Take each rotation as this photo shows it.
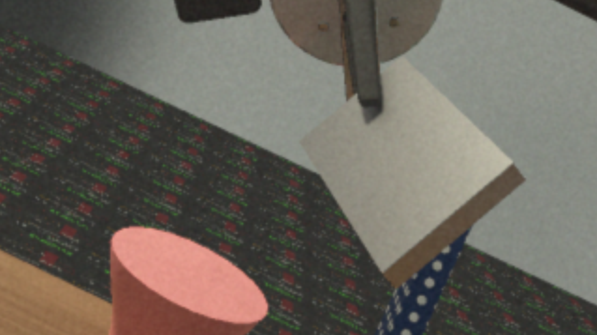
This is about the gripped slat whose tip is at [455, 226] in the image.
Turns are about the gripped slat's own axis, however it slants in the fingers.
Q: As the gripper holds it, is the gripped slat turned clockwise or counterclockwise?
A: Counterclockwise
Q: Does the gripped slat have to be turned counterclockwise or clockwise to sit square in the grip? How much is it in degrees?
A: Clockwise, 31°
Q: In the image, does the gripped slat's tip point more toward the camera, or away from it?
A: Toward
